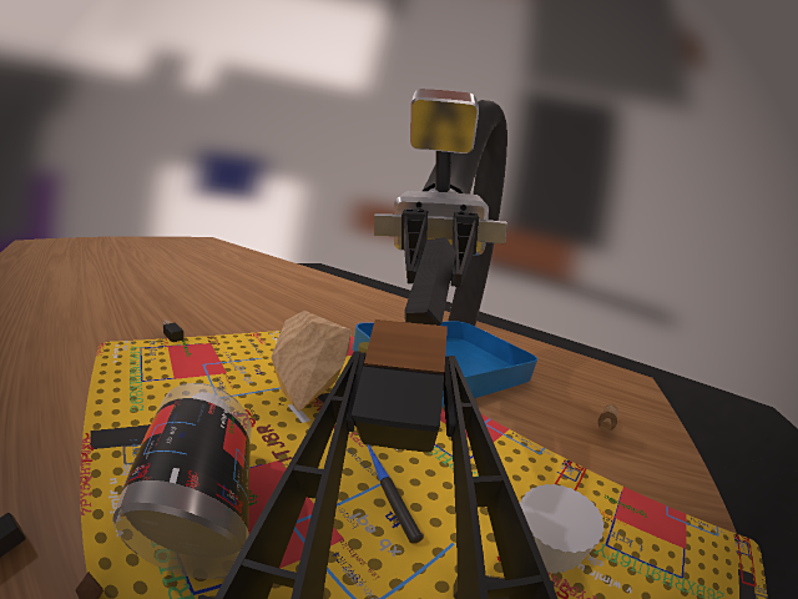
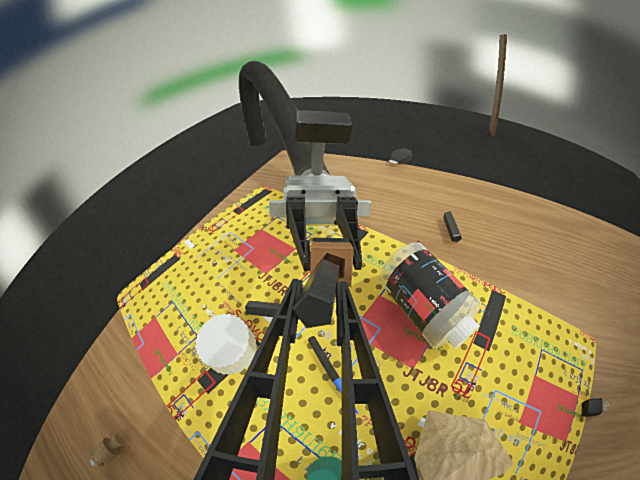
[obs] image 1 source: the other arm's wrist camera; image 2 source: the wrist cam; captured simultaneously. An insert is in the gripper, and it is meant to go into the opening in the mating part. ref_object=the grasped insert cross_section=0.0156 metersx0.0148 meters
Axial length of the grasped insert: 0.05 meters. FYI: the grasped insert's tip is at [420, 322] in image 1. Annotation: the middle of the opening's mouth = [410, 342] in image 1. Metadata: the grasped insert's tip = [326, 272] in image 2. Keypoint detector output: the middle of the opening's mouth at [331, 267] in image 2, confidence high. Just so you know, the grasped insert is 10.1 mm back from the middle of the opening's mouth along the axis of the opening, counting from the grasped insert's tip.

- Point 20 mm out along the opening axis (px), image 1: [416, 304]
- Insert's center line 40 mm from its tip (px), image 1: [437, 260]
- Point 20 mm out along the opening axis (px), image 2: [332, 278]
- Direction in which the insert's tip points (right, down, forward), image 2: [0.12, -0.16, 0.98]
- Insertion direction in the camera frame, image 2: [0.02, -0.17, 0.99]
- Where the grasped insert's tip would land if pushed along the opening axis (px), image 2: [326, 267]
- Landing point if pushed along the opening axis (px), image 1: [418, 343]
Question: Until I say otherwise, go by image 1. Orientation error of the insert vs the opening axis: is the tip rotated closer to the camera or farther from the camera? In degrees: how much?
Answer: Farther, 1 deg
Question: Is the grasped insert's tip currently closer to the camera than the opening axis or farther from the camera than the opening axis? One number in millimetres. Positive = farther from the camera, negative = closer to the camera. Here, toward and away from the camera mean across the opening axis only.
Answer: 0
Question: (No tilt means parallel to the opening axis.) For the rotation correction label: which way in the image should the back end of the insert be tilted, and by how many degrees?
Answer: Left, 6°
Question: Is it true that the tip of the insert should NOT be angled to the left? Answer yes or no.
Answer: yes
